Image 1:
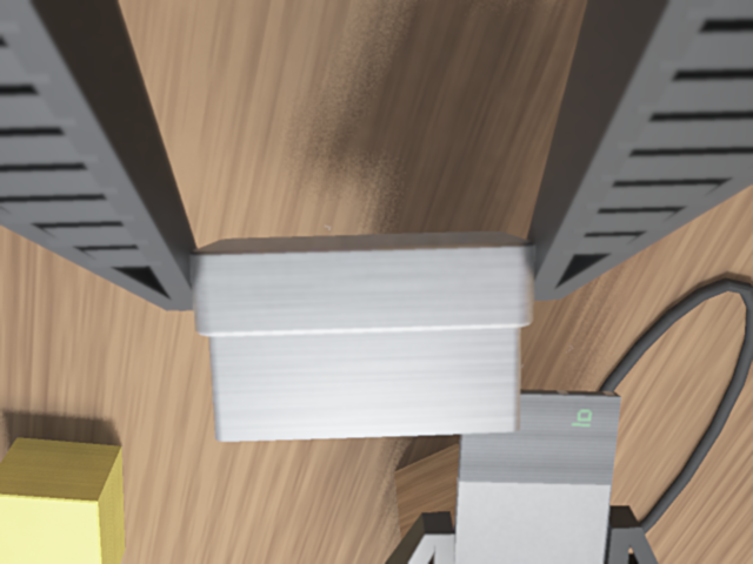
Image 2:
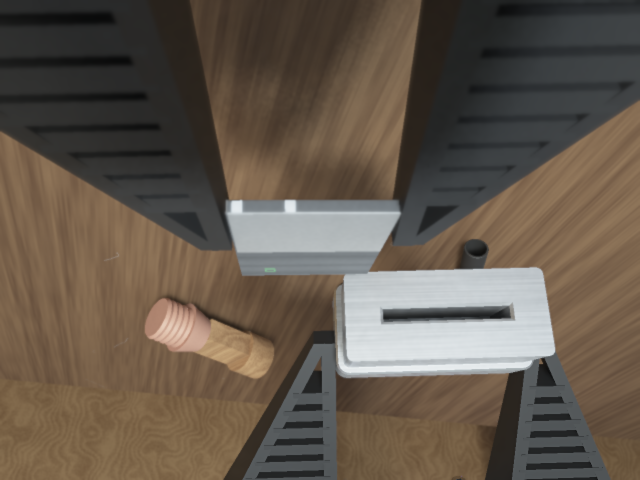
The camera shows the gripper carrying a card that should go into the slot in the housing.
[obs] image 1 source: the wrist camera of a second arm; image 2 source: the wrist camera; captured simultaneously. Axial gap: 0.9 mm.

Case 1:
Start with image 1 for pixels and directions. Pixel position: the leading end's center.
[541, 391]
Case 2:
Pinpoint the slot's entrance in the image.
[367, 412]
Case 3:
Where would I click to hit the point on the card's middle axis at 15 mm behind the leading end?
[534, 482]
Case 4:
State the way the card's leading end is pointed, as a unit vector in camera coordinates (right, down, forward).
[0.04, -0.98, -0.17]
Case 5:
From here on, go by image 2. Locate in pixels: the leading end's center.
[305, 269]
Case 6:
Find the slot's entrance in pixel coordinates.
[447, 313]
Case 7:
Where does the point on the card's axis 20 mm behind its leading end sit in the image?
[310, 235]
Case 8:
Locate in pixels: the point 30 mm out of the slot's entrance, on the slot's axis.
[497, 274]
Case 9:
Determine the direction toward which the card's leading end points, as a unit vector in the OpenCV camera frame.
[-0.07, 0.32, 0.94]
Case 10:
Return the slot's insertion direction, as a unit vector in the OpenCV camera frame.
[-0.01, 0.31, 0.95]
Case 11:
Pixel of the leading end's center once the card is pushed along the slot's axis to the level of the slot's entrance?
[305, 270]
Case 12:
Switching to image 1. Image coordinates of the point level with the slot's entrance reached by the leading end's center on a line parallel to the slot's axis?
[541, 386]
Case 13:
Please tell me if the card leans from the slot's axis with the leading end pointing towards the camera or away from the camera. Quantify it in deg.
0°
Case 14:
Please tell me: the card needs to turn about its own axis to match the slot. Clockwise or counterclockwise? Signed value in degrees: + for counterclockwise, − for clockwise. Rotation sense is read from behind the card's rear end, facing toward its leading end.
0
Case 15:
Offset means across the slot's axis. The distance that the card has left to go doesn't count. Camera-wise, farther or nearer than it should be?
Farther
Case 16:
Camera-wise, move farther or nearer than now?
Nearer
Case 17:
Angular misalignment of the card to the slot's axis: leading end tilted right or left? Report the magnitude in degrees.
4° right
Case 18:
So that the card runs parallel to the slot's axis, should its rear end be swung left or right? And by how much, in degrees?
4° right
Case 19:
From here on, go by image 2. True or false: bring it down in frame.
True
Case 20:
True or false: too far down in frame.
False
